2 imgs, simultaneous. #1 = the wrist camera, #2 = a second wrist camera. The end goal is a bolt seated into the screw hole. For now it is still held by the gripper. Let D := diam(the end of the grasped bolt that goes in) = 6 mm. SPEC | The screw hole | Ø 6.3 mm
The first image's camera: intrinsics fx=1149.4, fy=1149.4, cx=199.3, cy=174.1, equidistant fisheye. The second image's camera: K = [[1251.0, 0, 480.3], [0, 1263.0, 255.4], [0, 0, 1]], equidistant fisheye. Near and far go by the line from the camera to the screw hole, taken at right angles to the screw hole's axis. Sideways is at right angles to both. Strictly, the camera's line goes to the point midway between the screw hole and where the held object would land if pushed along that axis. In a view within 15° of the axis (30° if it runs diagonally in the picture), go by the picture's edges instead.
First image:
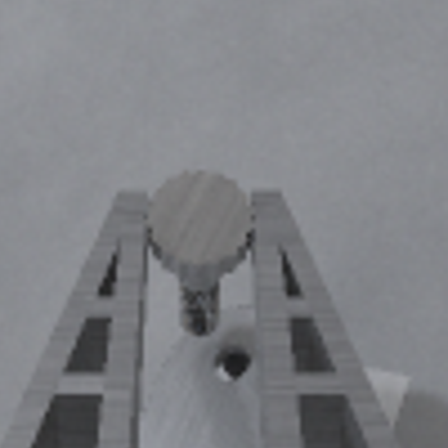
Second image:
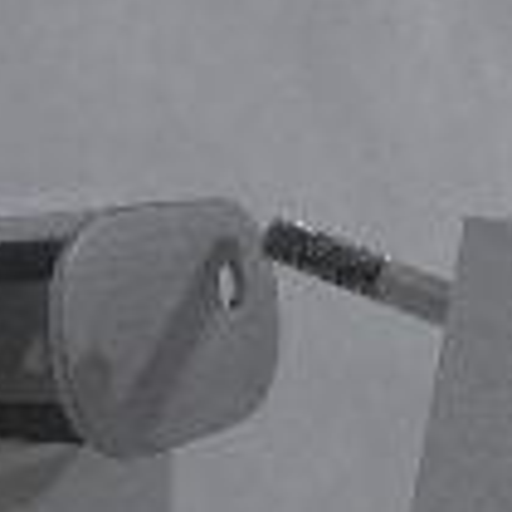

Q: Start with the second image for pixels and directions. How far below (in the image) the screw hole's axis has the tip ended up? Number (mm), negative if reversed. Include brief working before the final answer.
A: Tip at (274, 237), screw hole at (232, 284)
Gap along the axis ≈ 4.6 mm
Pushed straight in, it lands at (245, 238)
Its miss has a component of 44.6 px up in the image
Scale that way ≈ 7.47 px/mm
Offset = 44.6 / 7.47 = 6.0 mm
Answer: -6.0
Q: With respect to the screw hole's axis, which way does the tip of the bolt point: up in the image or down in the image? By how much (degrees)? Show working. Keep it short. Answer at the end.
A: Tip at (274, 237)
20 mm back along its center line: (400, 286)
If it were straight, that would be at (405, 228)
The difference has a component of 57.7 px down in the image
At about 7.92 px/mm, that's 57.7 / 7.92 = 7.3 mm
Its rear end leans asin(7.3 / 20) = 21° that way, so its tip points up in the image
Answer: Up, 21 degrees
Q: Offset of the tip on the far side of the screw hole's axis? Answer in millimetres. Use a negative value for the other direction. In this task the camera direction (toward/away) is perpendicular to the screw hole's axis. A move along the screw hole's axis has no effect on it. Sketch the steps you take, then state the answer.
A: The second image: tip at (274, 237), screw hole at (232, 284)
The first image: tip at (199, 321), screw hole at (231, 362)
Let g be the gap along the axis, d the offset away from the second image's camera, and s the offset downward in the second image
s ≈ -6.0 mm
In the second image it looks 5.9 mm out along the axis: 0.81 g + 0.58 d + 0.01 s = 5.9
In the first image it looks -0.2 mm across the axis (right is positive): 0.83 d + 0.55 s = -0.2
Solving: g = 4.7 mm, d = 3.7 mm
Answer: 3.7
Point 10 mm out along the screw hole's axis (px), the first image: (210, 333)
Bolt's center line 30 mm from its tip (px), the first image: (199, 236)
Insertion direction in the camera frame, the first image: [0.34, 0.58, 0.74]
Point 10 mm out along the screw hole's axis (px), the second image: (294, 281)
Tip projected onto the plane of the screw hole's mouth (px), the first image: (209, 334)
